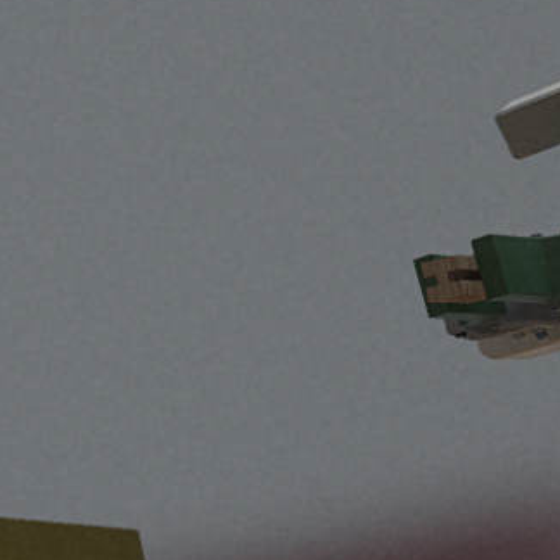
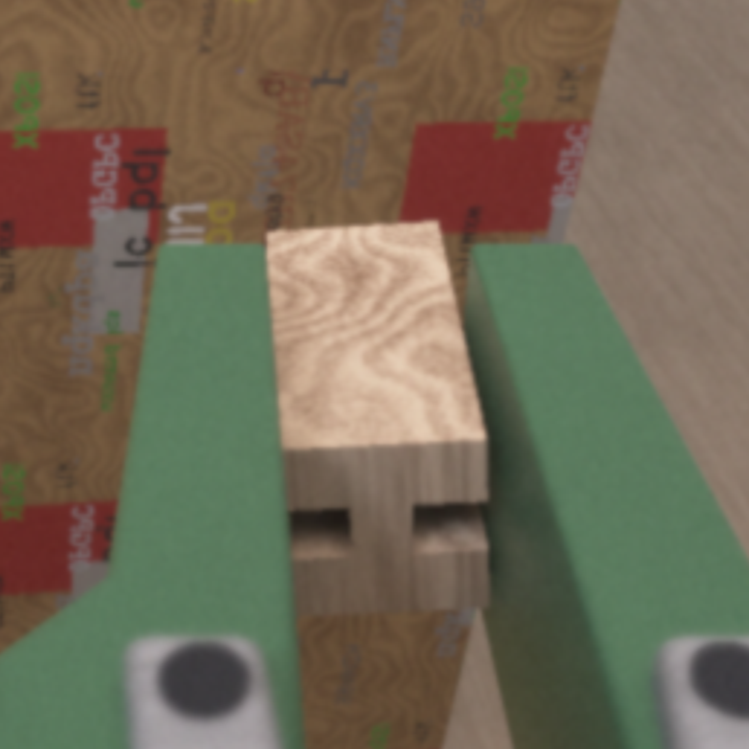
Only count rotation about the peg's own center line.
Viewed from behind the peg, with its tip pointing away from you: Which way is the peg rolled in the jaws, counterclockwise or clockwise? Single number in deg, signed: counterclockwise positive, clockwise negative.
5
